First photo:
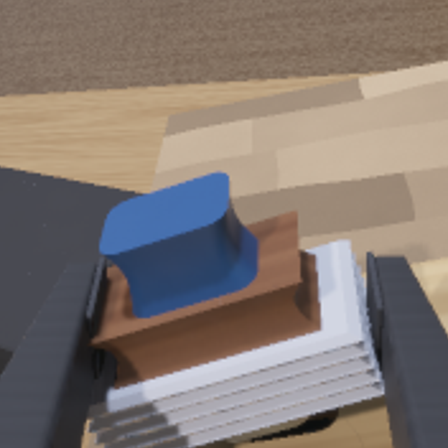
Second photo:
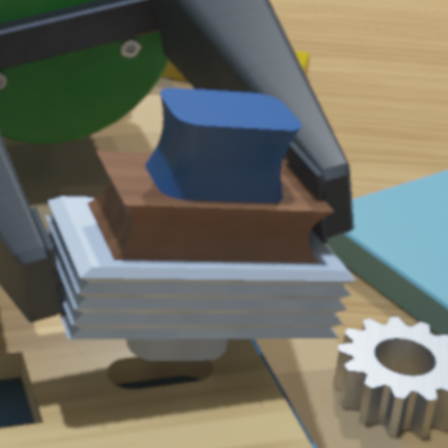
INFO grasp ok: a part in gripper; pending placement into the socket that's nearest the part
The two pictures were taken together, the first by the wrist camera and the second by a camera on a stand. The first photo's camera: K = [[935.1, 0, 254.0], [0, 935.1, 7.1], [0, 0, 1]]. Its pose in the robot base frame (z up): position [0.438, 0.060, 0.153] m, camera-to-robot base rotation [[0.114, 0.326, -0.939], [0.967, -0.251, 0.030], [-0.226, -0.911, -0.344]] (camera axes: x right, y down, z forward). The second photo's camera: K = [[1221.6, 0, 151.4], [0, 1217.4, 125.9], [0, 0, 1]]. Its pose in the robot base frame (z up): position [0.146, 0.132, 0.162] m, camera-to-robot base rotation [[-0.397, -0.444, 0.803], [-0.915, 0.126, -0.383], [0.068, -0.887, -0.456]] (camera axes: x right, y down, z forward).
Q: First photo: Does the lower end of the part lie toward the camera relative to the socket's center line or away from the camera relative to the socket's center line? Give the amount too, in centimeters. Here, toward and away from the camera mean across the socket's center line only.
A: toward, 0.13 cm
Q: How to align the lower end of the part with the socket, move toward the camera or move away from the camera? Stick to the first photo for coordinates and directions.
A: away
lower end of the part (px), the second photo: (175, 347)
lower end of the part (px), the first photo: (266, 417)
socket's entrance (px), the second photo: (160, 369)
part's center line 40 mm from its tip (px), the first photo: (182, 247)
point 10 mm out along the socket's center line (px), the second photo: (164, 324)
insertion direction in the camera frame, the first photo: [0.23, 0.91, 0.34]
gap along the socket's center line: 0.29 cm
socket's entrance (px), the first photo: (286, 417)
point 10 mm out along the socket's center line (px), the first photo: (274, 375)
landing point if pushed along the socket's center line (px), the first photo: (269, 429)
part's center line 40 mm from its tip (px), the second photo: (221, 149)
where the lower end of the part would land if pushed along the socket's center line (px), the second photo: (174, 360)
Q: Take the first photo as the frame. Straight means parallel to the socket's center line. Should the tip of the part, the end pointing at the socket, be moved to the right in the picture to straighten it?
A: No
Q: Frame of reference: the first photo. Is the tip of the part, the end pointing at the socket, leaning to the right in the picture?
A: Yes
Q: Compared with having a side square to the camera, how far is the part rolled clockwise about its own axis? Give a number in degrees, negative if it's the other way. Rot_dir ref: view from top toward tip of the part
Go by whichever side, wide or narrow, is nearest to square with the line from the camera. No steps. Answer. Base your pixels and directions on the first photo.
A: 20
